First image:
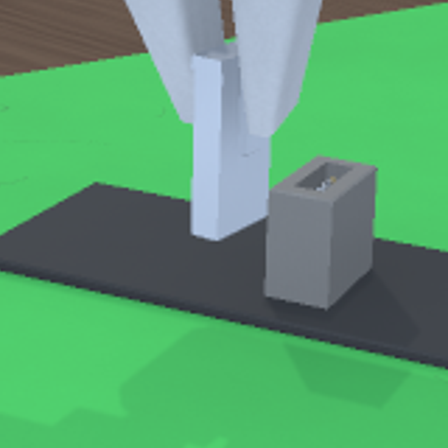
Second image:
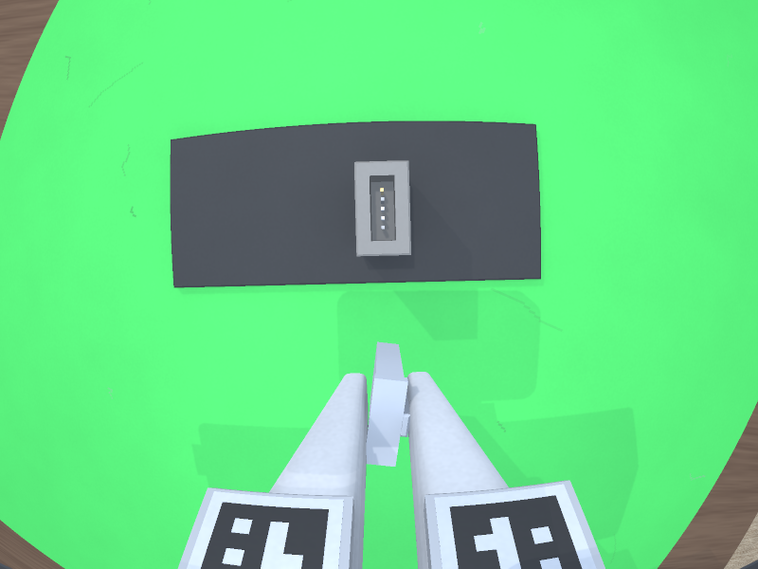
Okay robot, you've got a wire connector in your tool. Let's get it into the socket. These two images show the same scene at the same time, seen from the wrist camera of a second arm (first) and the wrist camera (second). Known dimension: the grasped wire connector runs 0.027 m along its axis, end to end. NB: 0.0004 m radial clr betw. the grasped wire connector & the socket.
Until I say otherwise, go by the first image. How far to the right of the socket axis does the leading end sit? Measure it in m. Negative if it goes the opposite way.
-0.014
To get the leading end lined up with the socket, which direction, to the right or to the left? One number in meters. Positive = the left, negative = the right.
-0.014
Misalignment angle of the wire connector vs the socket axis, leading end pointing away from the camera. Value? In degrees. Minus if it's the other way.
-1
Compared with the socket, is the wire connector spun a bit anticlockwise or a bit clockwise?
clockwise
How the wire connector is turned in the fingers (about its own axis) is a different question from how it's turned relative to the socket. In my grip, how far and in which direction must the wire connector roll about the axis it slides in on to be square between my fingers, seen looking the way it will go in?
8° counterclockwise
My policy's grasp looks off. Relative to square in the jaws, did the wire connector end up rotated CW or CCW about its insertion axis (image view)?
CW
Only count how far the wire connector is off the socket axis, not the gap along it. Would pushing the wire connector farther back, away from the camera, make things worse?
No
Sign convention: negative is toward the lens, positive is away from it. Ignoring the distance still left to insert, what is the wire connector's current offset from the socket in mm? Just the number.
-31
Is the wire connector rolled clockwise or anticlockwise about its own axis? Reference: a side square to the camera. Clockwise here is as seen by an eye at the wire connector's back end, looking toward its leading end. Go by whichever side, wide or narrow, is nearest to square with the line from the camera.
Clockwise
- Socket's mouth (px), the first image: (324, 176)
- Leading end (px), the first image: (230, 226)
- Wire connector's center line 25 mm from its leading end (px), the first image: (235, 61)
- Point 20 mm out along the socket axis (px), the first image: (329, 62)
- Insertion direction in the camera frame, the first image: [-0.08, 0.93, 0.36]
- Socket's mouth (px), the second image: (382, 207)
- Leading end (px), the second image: (384, 372)
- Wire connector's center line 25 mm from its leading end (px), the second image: (385, 419)
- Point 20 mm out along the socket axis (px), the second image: (382, 199)
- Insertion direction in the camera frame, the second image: [0.02, -0.11, 0.99]
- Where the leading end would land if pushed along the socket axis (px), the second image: (384, 368)
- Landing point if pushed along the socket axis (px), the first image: (229, 244)
